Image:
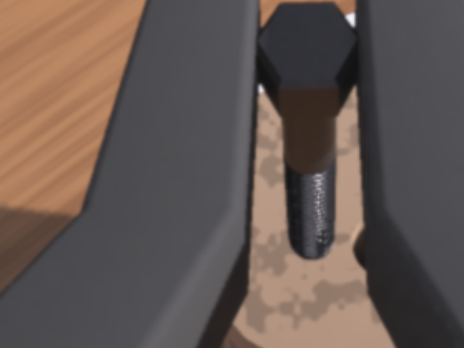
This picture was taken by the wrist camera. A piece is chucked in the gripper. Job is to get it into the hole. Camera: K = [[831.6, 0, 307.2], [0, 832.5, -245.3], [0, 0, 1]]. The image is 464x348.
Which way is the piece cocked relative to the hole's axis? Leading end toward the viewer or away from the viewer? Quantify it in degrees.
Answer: 0 degrees
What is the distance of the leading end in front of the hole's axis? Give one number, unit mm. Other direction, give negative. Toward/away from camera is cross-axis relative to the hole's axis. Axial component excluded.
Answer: 1.8
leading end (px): (311, 235)
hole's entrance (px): (381, 244)
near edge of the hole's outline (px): (380, 277)
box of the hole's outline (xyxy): [352, 213, 411, 277]
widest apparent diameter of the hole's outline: 65 px
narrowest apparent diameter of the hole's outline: 59 px
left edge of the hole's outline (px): (351, 241)
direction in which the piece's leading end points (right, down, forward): [0.01, 0.80, 0.60]
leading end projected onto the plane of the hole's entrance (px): (311, 254)
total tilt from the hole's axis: 1 degree
